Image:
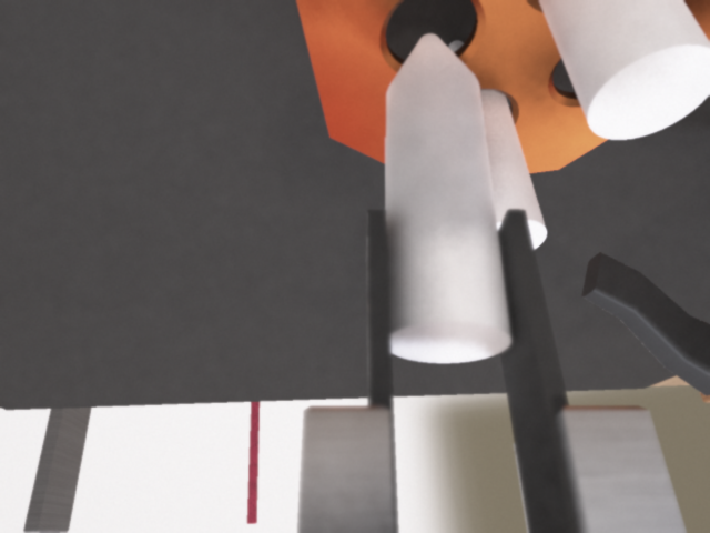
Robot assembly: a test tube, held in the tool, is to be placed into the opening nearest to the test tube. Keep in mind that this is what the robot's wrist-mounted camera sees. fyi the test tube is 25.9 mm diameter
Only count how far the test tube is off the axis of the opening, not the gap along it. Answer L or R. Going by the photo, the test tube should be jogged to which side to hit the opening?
R
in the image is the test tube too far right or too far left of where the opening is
too far left
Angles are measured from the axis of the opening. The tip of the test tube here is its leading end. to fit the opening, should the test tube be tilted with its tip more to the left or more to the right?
left
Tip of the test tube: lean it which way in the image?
Left
